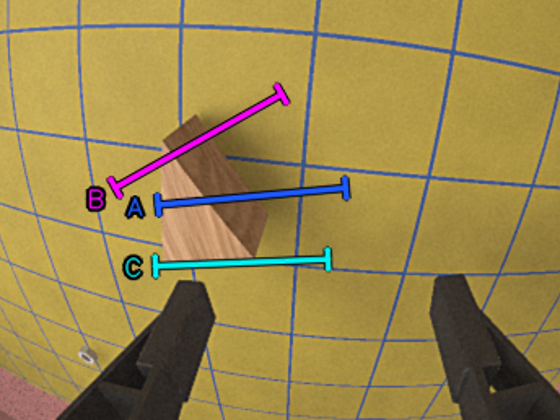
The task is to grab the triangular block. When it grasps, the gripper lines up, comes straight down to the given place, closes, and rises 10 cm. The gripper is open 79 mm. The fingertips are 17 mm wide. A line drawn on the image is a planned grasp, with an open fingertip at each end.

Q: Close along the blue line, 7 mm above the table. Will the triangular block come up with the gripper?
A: Yes.
